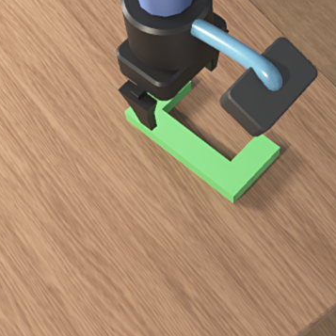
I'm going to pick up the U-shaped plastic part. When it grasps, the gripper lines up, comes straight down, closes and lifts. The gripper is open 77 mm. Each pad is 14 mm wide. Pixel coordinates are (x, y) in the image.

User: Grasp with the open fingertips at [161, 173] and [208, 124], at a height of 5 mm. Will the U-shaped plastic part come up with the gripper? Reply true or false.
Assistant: true
